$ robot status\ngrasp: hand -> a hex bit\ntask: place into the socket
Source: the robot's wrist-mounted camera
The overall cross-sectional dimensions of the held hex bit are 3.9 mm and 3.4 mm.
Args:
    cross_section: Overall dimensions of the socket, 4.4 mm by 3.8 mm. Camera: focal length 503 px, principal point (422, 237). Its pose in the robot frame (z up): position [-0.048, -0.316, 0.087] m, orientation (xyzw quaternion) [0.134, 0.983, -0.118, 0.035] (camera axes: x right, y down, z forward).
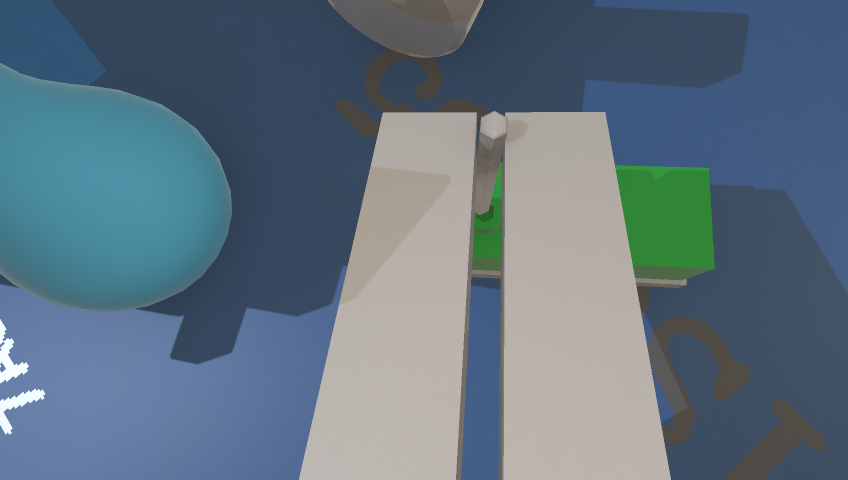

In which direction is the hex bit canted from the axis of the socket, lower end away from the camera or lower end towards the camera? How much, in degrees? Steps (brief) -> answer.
If it were straight, the hex bit would be seen about 16° from end-on
It's seen about 15° from end-on
Its back end leans 16 - 15 = 1° towards the camera, so its lower end points away from the camera
Final answer: Away, 1 degree
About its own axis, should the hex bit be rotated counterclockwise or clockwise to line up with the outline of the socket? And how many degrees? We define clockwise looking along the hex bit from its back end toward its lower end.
Clockwise, 1 degree
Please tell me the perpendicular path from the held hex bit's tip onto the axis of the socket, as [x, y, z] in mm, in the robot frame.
[-0.6, 1.0, 0.0]
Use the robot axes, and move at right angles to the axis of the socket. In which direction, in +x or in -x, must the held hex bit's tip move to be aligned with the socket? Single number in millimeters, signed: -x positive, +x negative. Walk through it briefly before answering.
Move right ≈ 0.9 mm, along [-0.94, 0.33, 0.00]
Move away from the camera ≈ -0.7 mm, along [-0.33, -0.94, 0.00]
x: 0.9 × -0.94 + -0.7 × -0.33 = -0.6 mm
Final answer: +0.6
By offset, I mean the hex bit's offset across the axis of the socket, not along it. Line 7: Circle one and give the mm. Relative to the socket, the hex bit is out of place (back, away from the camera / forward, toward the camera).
Back, away from the camera, 0.7 mm
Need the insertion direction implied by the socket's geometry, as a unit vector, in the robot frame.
[0.00, 0.00, -1.00]
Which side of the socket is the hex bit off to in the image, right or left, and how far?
Left, 0.9 mm
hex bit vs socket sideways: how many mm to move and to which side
0.9 mm, right
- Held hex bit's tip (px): (480, 206)
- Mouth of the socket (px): (484, 212)
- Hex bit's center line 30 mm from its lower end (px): (489, 151)
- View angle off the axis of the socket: 16 degrees
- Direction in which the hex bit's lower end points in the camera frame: [0.07, 0.20, 0.98]
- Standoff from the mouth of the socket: 1.5 mm
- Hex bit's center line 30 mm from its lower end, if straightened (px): (482, 147)
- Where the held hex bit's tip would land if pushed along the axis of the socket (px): (480, 208)
